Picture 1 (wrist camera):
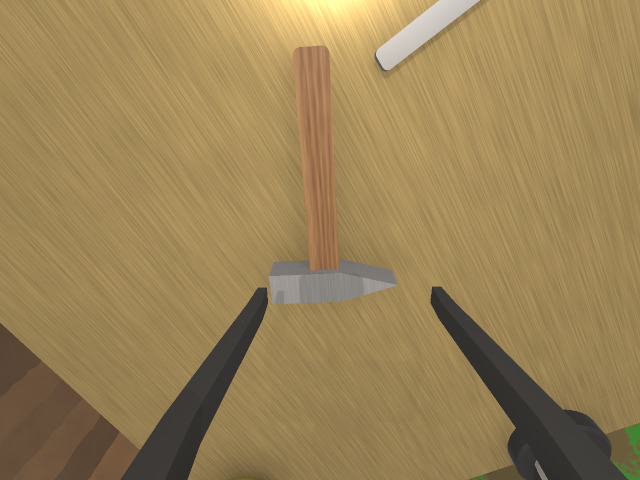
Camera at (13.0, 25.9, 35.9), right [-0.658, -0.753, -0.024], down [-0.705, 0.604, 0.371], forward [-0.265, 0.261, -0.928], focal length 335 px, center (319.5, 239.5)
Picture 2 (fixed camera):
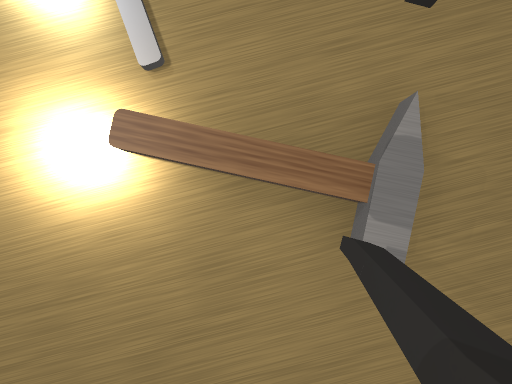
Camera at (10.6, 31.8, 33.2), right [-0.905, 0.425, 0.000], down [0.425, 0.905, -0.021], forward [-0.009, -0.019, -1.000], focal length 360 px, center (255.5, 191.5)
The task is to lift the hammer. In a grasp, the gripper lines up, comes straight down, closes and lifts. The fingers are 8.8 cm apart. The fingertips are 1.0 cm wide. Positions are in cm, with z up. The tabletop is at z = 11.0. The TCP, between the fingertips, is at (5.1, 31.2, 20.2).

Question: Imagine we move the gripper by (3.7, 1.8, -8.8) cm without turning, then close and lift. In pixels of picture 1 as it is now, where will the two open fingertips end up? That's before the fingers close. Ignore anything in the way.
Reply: (236, 216) and (350, 215)

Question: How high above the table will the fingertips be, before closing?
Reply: 0.4 cm

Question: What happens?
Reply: It swings in the fingers, since they grip too far from its center of mass.

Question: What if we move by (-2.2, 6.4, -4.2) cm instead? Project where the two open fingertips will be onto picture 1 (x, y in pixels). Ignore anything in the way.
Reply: (235, 334) and (357, 334)

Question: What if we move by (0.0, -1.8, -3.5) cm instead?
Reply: (297, 249) and (439, 248)

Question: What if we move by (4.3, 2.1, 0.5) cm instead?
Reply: (177, 268) and (350, 267)

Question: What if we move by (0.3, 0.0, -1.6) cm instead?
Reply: (268, 277) and (420, 276)
